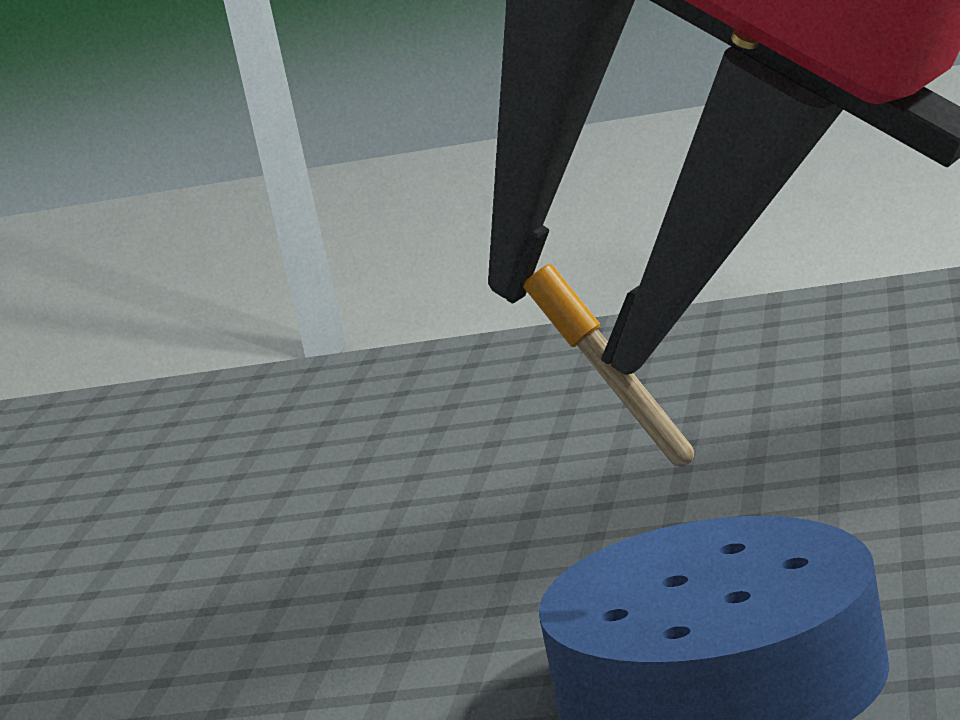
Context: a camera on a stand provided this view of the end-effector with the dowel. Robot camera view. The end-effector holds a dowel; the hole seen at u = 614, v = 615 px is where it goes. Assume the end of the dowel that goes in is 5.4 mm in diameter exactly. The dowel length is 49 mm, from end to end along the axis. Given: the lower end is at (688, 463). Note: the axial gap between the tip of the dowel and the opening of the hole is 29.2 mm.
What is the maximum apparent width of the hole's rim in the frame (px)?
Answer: 27 px
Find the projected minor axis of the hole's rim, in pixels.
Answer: 11 px
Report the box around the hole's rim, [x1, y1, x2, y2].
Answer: [601, 609, 628, 621]
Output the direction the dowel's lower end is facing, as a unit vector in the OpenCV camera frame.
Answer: [0.62, 0.78, -0.09]
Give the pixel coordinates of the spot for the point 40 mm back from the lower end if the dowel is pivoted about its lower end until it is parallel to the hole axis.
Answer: (655, 275)
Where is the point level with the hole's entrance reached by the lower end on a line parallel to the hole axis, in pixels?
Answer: (712, 595)
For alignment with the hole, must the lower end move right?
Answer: No
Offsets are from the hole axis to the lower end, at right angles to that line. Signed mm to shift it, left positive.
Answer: 20.4 mm
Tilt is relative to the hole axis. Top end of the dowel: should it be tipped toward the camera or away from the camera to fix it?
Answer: toward
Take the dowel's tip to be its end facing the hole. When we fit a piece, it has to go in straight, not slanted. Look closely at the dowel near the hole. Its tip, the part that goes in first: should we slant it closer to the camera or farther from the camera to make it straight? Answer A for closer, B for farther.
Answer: B
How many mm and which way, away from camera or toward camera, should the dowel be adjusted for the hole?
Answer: 1.5 mm toward the camera.
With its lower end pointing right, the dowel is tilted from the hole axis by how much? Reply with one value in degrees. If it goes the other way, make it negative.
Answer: 28
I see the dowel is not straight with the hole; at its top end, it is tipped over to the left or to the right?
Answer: It is tipped to the left.
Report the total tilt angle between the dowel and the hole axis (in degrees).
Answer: 35°
